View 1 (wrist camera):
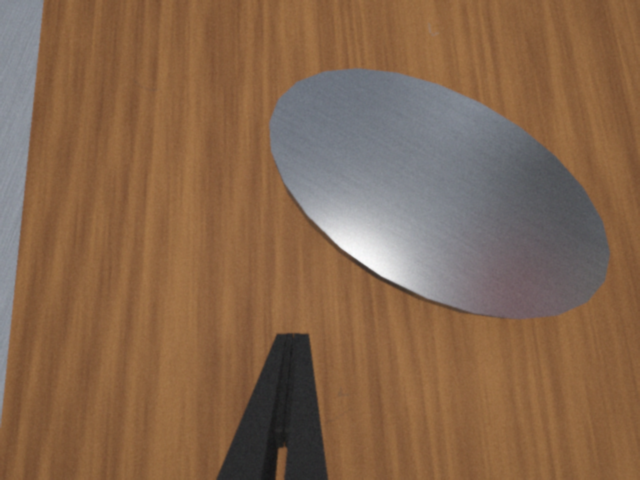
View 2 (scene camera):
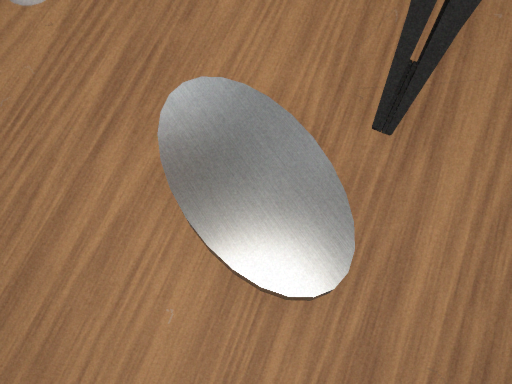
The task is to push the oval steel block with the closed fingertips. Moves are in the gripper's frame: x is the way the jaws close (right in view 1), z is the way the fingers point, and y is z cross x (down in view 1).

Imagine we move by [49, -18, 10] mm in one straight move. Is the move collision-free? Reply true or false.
false

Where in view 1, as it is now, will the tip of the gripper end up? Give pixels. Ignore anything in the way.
[442, 275]

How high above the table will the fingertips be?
10 mm
